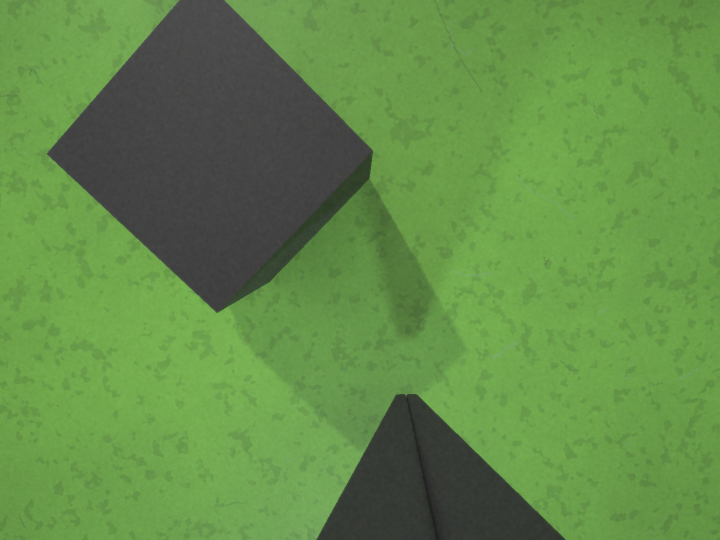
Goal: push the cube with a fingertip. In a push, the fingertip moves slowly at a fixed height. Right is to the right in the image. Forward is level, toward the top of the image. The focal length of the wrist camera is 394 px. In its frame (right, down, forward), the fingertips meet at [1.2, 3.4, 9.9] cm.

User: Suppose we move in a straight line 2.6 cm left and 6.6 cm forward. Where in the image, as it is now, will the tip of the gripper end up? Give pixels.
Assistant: [296, 132]

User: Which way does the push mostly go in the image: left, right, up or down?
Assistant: up

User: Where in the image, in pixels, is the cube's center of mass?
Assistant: [244, 168]

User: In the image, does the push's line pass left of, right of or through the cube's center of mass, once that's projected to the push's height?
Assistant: Right of it

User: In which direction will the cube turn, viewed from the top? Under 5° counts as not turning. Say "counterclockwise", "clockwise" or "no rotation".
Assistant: counterclockwise
